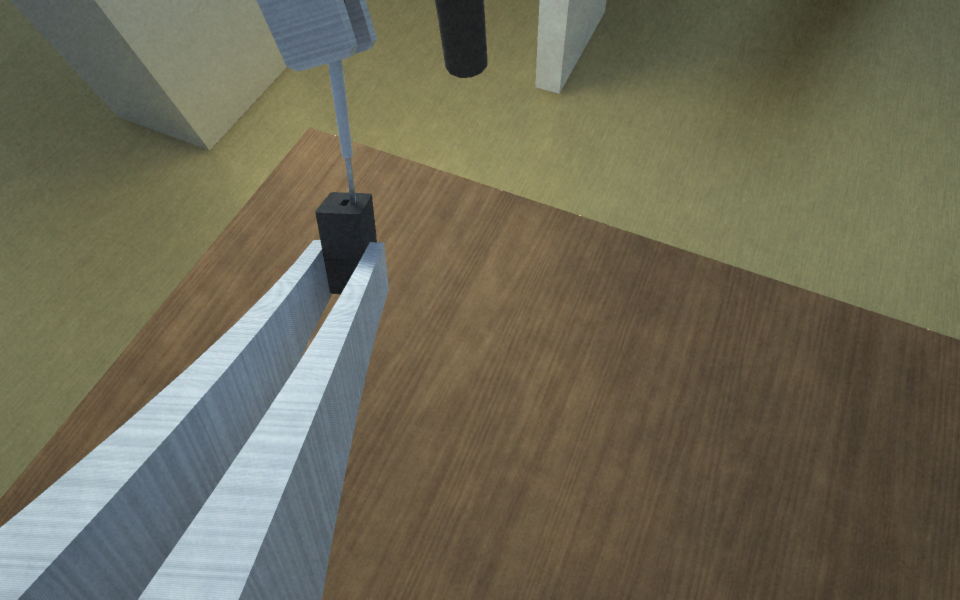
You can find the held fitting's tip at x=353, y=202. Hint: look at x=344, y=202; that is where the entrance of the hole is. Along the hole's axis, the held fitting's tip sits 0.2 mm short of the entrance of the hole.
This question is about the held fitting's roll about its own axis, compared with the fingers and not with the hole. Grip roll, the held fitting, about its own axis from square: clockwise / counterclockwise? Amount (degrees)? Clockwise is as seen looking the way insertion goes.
Hard to tell from this view: probably between 6° counterclockwise and 41° counterclockwise. I'd look again from closer, or from another side.

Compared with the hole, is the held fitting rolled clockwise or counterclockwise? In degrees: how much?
Unclear from this view: probably between 3° clockwise and 32° counterclockwise. A closer look or another angle would help.

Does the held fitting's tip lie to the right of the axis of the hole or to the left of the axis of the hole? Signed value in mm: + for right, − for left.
2

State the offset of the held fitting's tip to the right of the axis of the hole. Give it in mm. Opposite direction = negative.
2

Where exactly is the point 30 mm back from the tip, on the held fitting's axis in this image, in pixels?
x=338, y=90

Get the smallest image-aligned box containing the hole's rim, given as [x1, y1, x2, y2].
[339, 199, 349, 205]

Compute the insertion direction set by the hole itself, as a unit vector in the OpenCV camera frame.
[-0.02, 0.83, 0.56]

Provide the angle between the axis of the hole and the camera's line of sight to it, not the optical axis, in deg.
68°

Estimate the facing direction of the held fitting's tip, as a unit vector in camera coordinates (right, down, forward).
[-0.02, 0.83, 0.56]

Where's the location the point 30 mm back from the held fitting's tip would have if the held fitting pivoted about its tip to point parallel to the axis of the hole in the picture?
x=338, y=90

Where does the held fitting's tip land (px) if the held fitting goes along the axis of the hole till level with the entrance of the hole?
x=353, y=203
